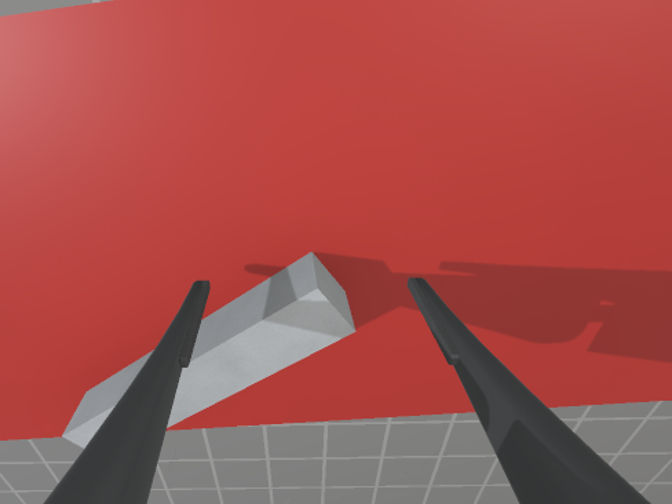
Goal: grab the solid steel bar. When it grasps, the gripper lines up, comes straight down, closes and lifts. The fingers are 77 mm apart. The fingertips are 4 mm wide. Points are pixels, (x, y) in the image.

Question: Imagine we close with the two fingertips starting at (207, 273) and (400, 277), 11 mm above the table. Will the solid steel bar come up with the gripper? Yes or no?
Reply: No
